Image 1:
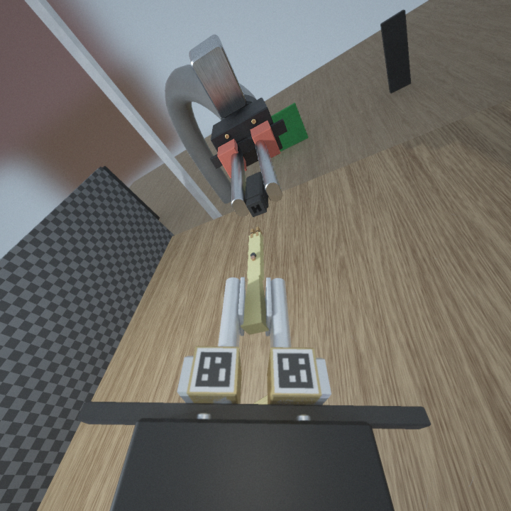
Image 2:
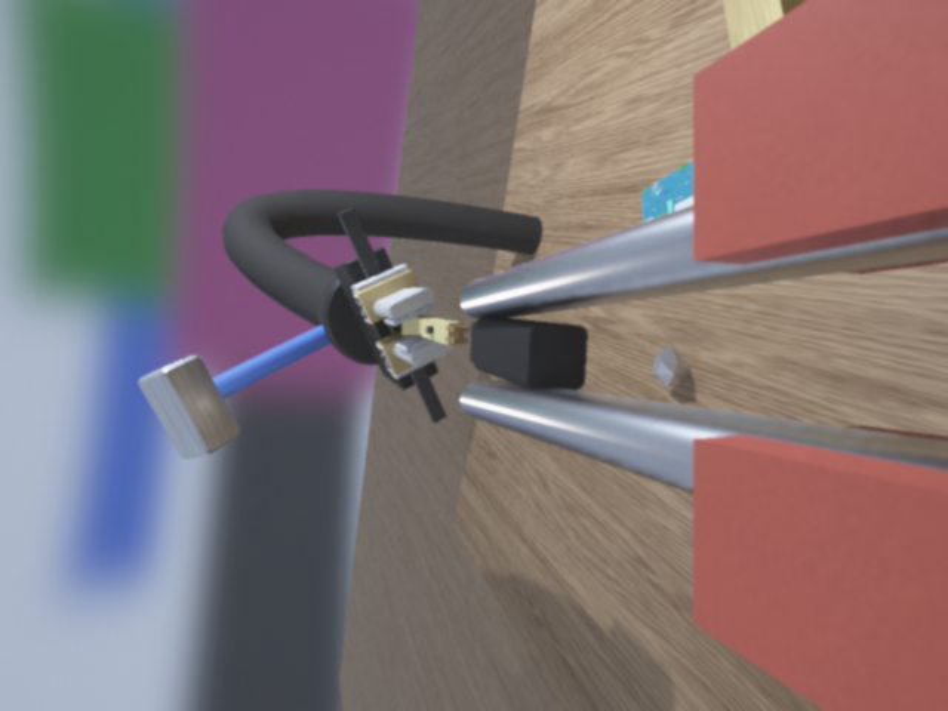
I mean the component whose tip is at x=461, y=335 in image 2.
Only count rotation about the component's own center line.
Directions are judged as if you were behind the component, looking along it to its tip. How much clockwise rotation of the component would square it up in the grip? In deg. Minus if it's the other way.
+26

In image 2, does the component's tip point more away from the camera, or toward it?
Toward

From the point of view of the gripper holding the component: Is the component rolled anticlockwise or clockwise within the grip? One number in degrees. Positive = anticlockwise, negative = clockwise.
+26
